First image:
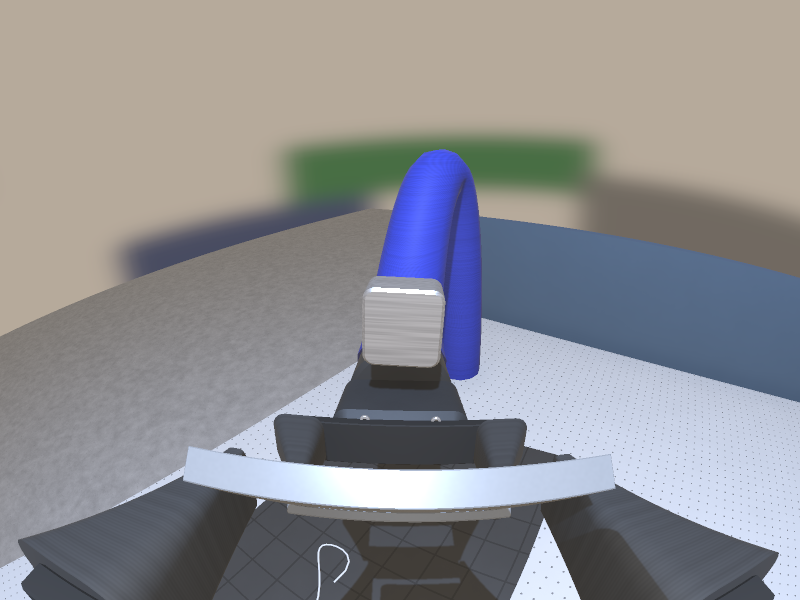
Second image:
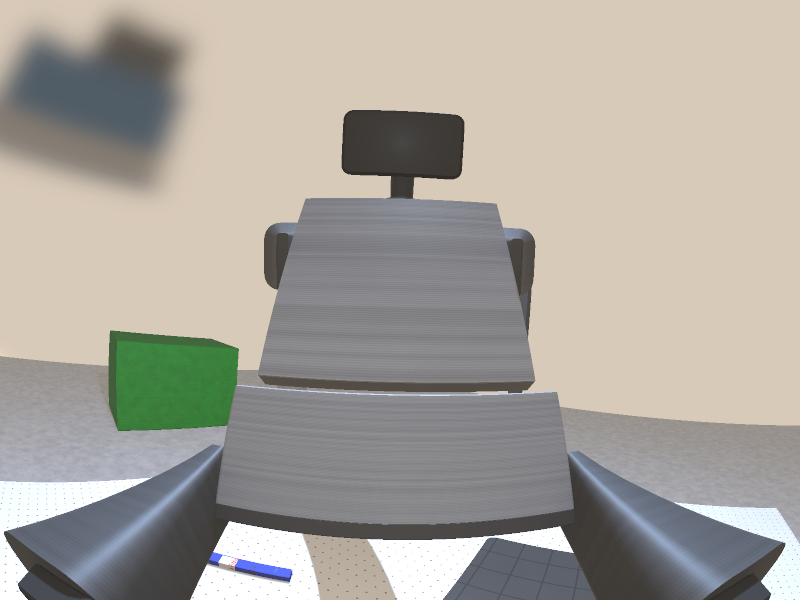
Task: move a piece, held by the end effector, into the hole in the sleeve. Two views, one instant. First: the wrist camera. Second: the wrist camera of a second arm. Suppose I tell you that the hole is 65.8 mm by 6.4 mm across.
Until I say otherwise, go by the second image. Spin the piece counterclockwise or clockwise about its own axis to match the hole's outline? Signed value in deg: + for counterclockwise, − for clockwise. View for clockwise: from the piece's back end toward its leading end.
0.0
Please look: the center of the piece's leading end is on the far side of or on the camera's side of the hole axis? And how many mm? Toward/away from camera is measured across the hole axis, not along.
Far side, 0.3 mm
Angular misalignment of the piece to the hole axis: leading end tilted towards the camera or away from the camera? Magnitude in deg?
0.0°
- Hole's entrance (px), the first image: (399, 502)
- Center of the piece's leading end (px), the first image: (399, 503)
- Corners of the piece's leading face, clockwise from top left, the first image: (295, 487), (503, 491), (504, 508), (294, 504)
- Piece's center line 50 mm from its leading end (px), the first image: (398, 495)
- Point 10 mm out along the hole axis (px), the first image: (399, 501)
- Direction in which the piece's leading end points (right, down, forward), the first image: [-0.03, 0.57, 0.82]
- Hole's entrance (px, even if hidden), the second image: (396, 403)
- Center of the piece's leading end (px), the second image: (396, 387)
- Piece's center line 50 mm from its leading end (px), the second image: (400, 233)
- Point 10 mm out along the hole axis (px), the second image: (396, 363)
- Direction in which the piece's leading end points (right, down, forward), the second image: [0.00, 0.80, -0.59]
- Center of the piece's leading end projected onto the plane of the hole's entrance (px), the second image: (396, 404)
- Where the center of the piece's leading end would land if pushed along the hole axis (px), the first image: (399, 503)
